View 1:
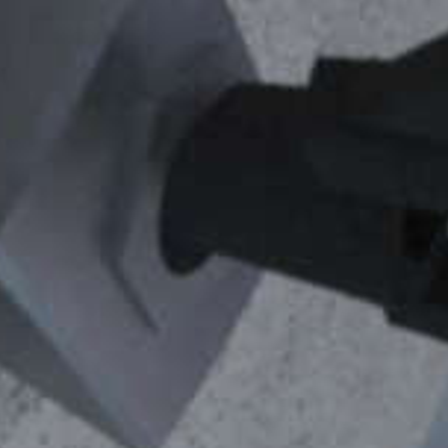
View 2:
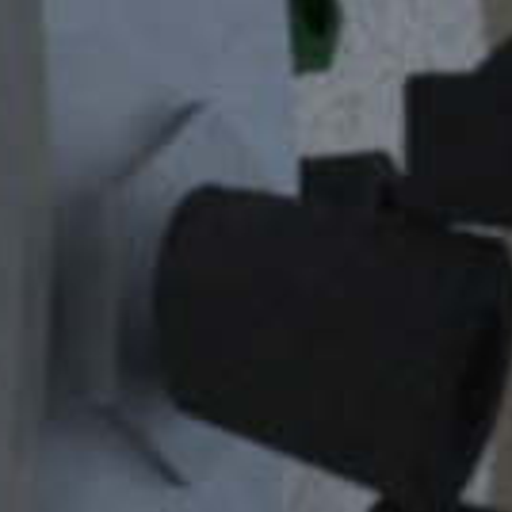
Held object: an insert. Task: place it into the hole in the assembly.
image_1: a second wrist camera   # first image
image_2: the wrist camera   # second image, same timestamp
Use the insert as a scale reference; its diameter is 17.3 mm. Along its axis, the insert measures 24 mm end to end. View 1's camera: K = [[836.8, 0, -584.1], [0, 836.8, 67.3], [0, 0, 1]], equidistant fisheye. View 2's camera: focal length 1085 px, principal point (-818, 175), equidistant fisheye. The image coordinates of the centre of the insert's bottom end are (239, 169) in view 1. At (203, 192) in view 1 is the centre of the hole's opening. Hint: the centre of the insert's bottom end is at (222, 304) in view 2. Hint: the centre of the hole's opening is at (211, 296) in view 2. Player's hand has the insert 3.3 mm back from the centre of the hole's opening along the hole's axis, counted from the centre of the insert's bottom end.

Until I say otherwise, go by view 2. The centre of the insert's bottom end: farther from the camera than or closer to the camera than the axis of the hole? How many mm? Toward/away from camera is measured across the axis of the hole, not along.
closer, 3.3 mm
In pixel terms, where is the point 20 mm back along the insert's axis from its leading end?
(435, 367)
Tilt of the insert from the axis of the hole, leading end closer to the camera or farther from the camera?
closer
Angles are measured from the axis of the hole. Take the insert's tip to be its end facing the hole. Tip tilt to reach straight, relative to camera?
2° away from the camera.
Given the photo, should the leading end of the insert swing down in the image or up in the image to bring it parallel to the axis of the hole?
down
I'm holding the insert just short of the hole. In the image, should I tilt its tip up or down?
Down
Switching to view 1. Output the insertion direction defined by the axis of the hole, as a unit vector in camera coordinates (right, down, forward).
[-0.08, -0.12, 0.99]
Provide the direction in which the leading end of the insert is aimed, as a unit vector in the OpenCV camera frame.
[0.08, -0.03, 1.00]
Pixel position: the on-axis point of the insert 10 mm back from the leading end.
(311, 183)
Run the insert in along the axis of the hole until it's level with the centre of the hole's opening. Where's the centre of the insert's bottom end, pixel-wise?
(215, 162)
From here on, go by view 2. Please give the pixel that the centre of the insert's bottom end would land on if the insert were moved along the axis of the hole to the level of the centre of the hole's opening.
(190, 303)
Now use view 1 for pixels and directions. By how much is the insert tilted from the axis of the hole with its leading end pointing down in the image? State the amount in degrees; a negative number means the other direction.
3
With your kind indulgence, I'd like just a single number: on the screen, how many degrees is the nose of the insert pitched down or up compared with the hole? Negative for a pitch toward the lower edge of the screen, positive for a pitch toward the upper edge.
-3°
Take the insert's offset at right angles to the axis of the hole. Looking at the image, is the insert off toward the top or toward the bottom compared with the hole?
It's off toward the top of the image.
